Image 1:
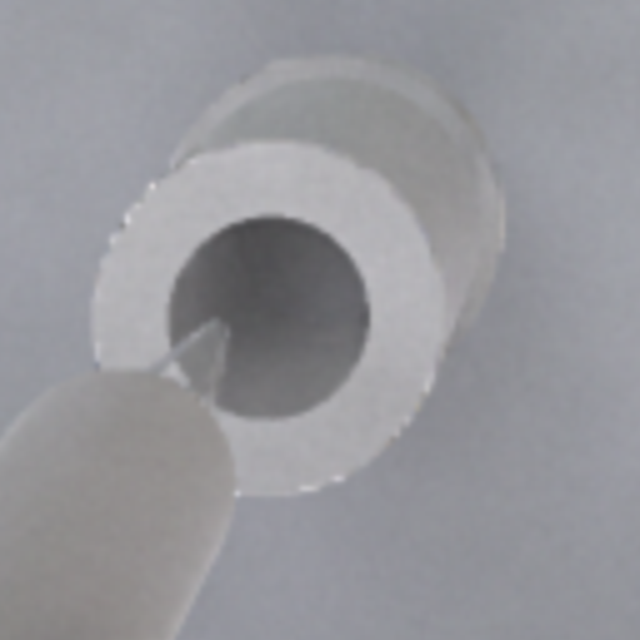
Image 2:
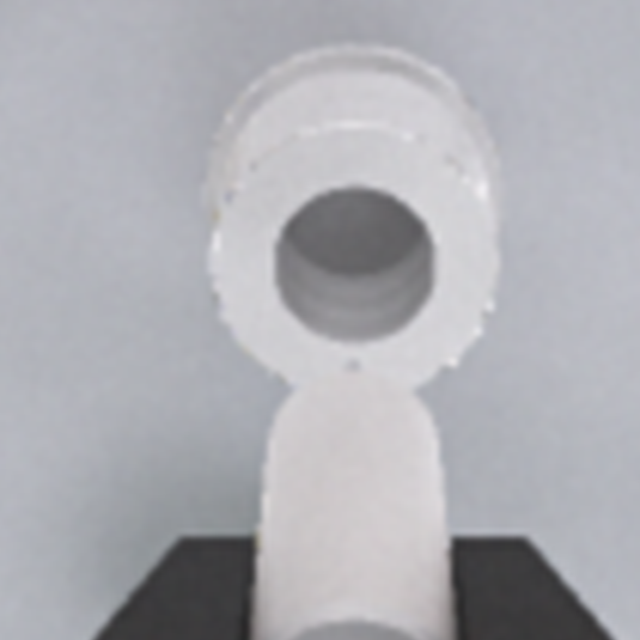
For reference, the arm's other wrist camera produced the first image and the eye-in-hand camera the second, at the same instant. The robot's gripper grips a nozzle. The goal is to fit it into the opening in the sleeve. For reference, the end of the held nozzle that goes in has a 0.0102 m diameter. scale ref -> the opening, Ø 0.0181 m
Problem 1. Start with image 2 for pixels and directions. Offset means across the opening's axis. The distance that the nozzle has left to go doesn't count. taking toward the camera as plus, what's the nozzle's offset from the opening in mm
-5.2 mm

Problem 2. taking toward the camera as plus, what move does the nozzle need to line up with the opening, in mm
+5.2 mm

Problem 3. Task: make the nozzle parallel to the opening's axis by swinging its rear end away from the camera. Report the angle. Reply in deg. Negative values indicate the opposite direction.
+3

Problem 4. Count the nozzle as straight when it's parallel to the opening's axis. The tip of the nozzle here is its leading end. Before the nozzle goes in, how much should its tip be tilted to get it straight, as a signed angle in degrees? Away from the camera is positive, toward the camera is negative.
-3°
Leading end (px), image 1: (216, 332)
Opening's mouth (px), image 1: (268, 317)
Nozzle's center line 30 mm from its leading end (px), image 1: (82, 539)
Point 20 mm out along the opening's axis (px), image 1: (203, 414)
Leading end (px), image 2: (353, 368)
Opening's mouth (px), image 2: (355, 266)
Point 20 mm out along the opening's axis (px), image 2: (356, 331)
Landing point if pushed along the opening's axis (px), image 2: (352, 311)
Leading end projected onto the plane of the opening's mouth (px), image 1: (271, 258)
